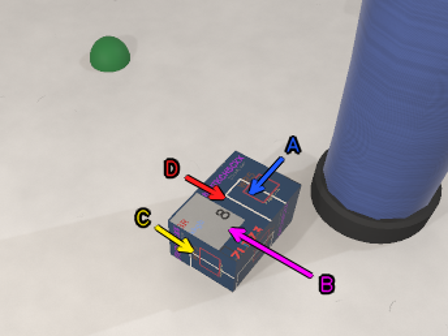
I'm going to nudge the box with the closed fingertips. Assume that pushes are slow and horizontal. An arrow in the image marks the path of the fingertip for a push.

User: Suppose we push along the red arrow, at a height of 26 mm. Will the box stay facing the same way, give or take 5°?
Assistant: No.
